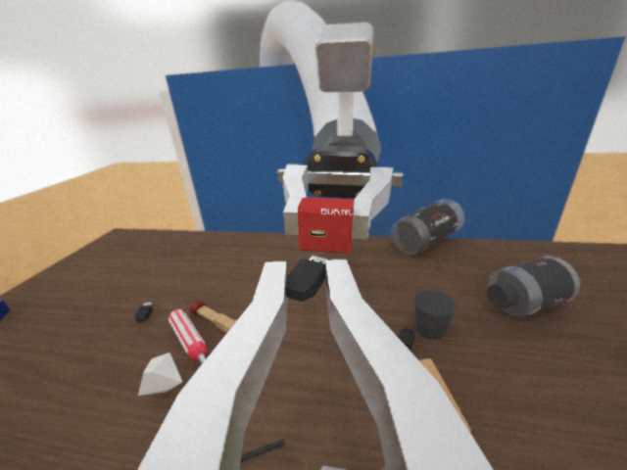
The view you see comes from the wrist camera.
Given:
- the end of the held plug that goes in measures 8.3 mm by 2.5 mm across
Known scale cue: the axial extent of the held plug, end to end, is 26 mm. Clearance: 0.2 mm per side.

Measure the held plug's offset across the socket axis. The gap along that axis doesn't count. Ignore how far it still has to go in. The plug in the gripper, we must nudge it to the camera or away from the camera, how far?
Away from the camera, 5 mm.
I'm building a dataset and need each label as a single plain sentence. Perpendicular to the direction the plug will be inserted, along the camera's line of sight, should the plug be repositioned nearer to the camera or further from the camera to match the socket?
It should be repositioned further from the camera.
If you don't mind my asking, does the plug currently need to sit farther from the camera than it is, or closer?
farther
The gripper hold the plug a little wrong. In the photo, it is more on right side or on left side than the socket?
Right side
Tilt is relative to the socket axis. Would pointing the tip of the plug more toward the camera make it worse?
Yes
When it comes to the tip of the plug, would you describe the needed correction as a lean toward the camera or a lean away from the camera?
Away
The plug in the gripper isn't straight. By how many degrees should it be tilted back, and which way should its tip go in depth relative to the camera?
4°, tip away from the camera
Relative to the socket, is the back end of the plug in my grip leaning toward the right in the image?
No
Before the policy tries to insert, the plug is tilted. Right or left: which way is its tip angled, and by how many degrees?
Right, 13 degrees
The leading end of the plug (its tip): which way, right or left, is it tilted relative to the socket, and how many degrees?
Right, 13°
